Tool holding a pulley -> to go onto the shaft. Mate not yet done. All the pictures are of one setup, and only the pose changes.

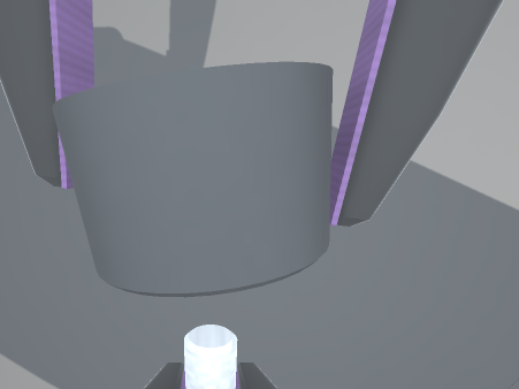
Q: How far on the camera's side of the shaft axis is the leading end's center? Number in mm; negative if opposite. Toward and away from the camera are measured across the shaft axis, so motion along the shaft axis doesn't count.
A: -1.6
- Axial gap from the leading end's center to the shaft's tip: 13.3 mm

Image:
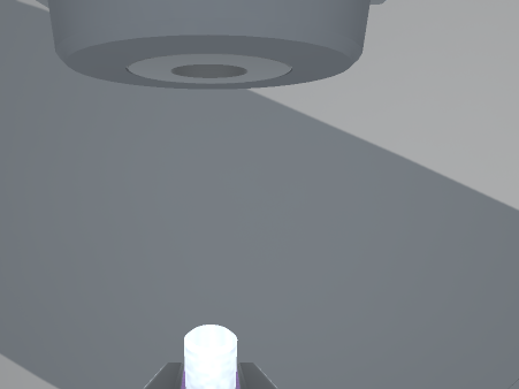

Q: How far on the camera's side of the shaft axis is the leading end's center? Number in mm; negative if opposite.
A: 0.0
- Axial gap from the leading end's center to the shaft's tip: 35.1 mm

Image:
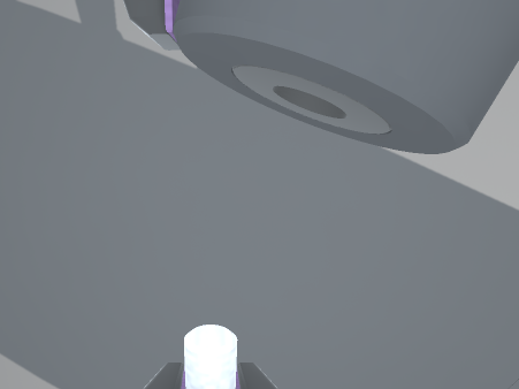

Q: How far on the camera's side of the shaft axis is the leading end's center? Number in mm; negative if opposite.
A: 1.2
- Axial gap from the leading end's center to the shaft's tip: 31.8 mm

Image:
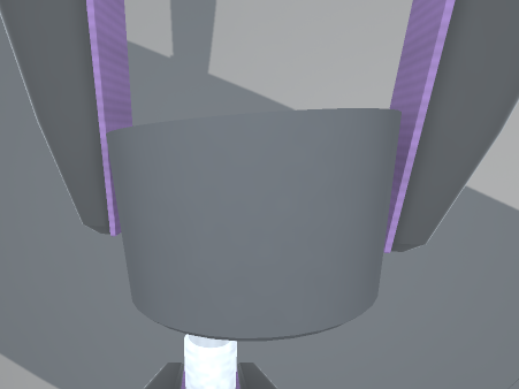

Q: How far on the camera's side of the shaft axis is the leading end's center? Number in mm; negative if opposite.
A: 1.8
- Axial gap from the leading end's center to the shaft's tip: 9.6 mm

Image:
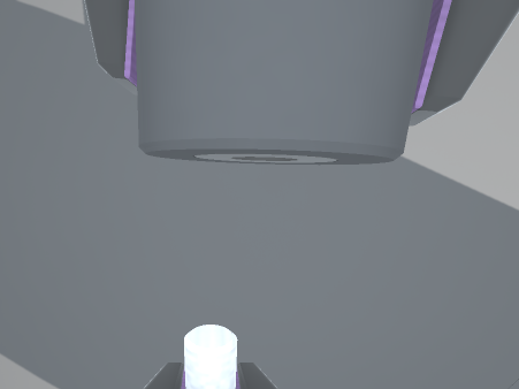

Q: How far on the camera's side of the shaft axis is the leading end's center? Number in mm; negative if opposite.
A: -2.6
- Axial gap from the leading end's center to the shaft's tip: 25.7 mm

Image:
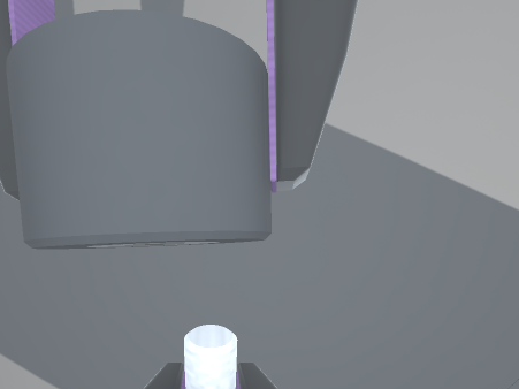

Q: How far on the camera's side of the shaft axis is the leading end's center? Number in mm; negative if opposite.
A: -1.0
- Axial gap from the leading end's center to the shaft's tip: 14.6 mm

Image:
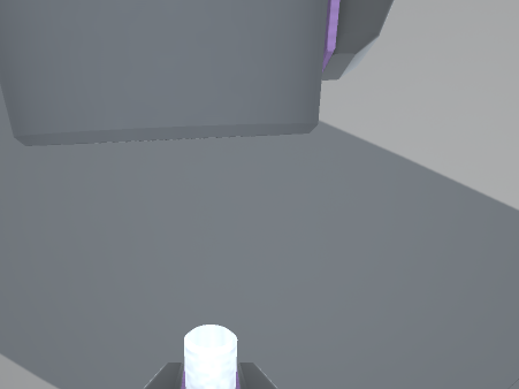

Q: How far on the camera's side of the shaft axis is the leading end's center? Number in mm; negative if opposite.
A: 2.6
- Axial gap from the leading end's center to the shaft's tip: 28.1 mm

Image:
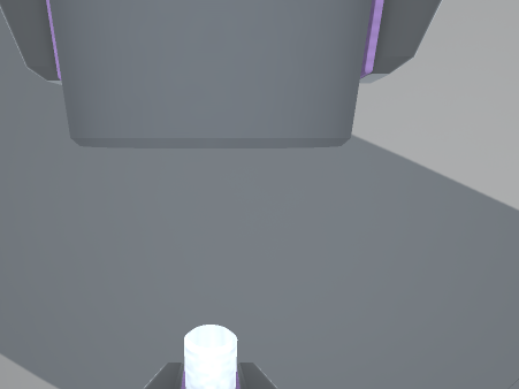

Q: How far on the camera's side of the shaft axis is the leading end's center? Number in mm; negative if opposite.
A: 0.0
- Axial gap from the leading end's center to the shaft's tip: 27.5 mm
